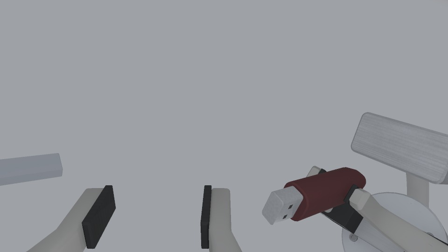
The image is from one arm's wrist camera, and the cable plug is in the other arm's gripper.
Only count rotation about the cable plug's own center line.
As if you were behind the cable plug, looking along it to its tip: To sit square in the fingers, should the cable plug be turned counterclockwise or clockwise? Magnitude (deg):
17 degrees clockwise
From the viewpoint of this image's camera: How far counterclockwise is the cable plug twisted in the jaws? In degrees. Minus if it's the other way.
-17
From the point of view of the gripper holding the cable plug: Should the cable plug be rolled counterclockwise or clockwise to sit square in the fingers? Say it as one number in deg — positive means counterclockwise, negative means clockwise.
-17
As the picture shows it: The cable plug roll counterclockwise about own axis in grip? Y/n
no
